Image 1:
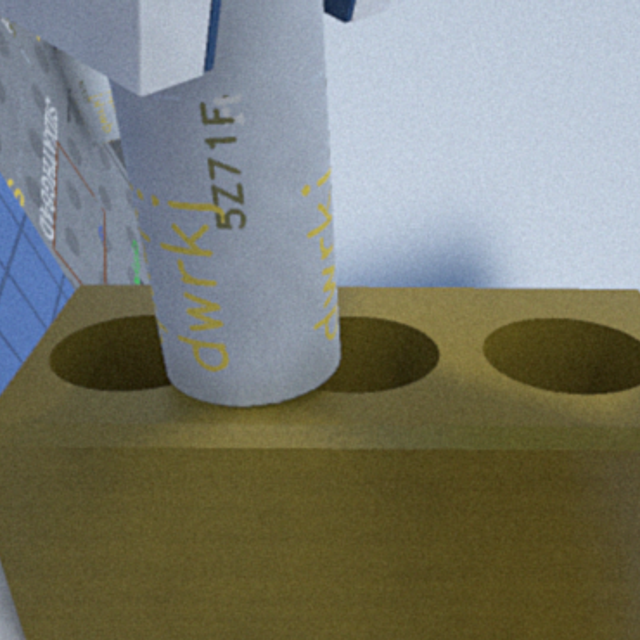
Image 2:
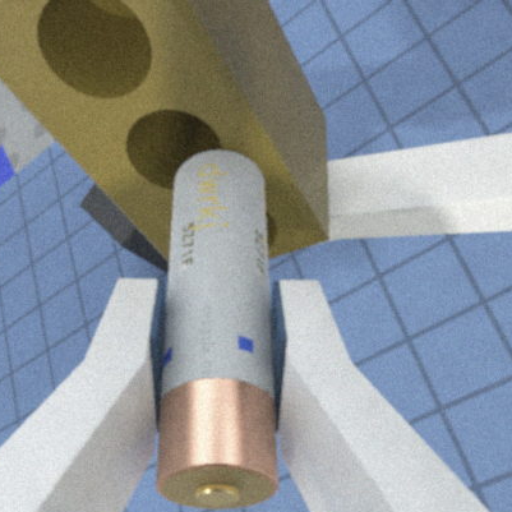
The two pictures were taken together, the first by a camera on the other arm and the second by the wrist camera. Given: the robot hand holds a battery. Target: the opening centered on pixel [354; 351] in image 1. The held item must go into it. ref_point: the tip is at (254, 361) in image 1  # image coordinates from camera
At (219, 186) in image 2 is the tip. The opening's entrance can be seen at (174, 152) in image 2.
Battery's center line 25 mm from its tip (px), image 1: (223, 111)
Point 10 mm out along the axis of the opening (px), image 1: (354, 263)
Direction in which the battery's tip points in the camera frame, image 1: [0.02, 0.77, 0.64]
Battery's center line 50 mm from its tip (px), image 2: (217, 401)
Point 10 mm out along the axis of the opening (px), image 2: (168, 188)
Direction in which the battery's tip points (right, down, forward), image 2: [0.00, -0.85, 0.53]
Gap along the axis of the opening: 0.7 mm
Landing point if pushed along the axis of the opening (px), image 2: (219, 183)
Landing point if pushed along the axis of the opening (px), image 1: (254, 367)

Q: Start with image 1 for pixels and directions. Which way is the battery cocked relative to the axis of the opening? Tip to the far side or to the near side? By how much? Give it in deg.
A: Far side, 3.3 deg

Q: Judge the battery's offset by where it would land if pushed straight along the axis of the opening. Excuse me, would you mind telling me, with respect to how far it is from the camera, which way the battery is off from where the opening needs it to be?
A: Too near the camera

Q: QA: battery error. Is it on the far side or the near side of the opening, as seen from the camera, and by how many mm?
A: Near side, 3.2 mm
